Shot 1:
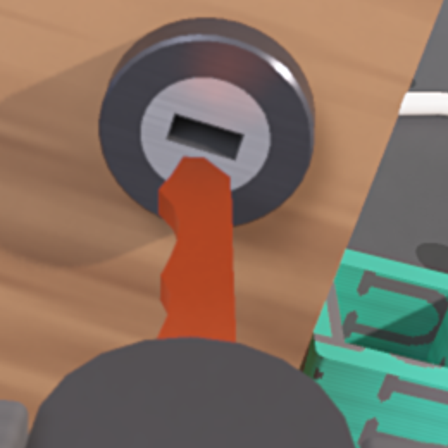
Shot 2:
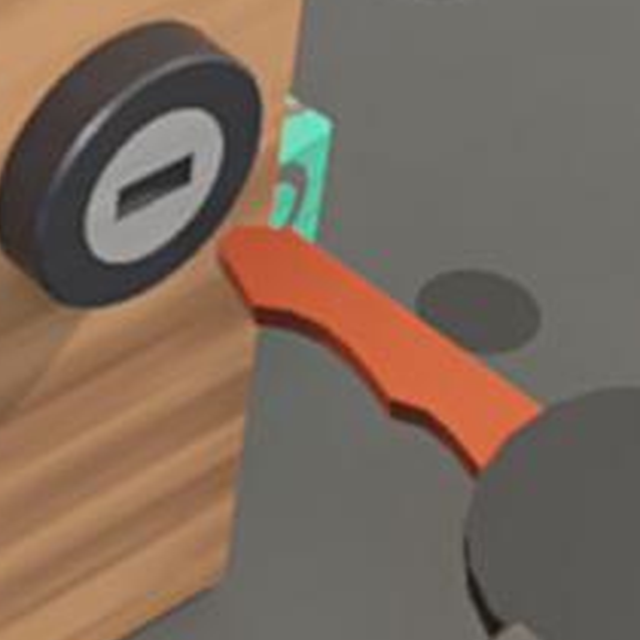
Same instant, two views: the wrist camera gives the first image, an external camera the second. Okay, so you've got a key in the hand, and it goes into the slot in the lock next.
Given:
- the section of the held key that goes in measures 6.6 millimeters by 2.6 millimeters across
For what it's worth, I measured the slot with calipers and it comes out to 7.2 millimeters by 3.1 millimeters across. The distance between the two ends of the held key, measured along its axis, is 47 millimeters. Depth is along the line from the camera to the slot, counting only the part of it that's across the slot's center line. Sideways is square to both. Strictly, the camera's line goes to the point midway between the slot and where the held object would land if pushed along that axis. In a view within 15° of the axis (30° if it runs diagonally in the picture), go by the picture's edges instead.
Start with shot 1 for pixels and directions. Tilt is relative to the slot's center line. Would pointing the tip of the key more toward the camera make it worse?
Yes
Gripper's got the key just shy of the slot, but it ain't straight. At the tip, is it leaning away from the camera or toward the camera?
Toward
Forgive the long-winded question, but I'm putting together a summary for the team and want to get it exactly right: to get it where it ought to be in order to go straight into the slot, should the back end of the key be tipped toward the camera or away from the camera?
Toward
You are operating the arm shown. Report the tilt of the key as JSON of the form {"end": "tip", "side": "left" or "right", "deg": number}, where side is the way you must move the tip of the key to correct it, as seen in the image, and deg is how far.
{"end": "tip", "side": "right", "deg": 6}
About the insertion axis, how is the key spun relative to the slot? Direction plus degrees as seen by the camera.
CCW 14°
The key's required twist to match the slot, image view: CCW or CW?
CW
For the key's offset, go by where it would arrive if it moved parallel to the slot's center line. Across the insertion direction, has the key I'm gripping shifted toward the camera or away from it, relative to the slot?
It has shifted toward the camera.
